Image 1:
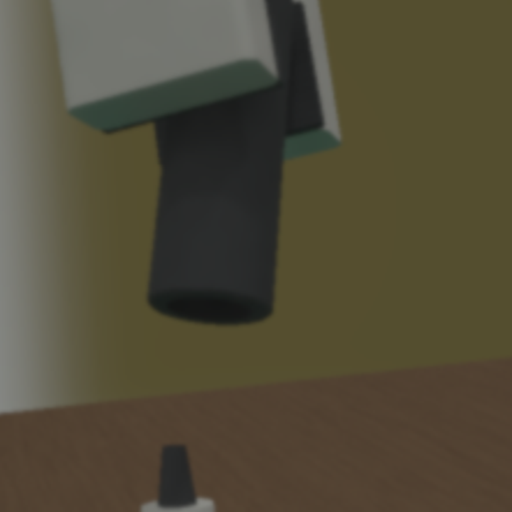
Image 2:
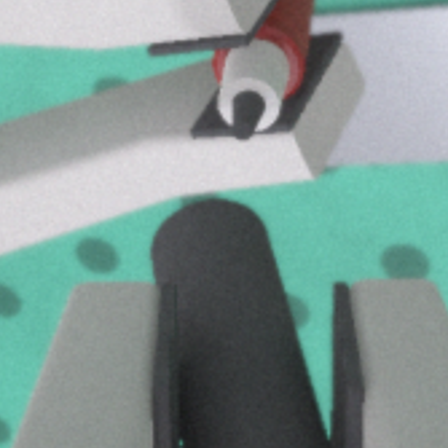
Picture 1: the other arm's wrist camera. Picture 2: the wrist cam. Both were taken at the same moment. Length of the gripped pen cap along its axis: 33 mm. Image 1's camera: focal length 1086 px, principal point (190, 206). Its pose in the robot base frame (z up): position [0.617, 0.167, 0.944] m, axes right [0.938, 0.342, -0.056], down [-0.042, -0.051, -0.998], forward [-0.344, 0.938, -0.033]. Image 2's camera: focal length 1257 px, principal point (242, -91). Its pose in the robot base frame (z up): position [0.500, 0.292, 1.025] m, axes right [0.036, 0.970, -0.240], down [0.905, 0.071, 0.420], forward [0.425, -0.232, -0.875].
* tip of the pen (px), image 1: (173, 446)
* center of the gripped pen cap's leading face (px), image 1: (209, 309)
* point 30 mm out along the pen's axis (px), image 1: (155, 136)
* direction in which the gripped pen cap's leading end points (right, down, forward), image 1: [-0.09, 0.93, -0.35]
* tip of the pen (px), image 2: (242, 131)
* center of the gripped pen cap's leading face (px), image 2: (209, 245)
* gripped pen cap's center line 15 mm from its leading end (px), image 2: (234, 356)
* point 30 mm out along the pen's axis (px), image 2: (198, 323)
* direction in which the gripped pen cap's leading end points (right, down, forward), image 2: [-0.17, -0.42, 0.89]
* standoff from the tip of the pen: 12.8 mm
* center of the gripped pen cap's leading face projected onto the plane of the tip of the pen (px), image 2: (227, 171)
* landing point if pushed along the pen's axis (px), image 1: (218, 447)
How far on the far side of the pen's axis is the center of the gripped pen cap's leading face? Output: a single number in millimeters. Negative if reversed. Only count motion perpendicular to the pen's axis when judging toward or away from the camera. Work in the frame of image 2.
5.4
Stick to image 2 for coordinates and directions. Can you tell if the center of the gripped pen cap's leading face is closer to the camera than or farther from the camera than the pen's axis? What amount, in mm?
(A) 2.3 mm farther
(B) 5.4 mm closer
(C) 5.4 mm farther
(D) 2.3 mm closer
C
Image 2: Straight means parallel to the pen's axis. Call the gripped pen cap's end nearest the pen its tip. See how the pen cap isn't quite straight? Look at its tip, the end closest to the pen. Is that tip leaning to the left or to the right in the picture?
Left
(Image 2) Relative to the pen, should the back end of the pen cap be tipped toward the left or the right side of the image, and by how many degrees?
Toward the left side, 17 degrees
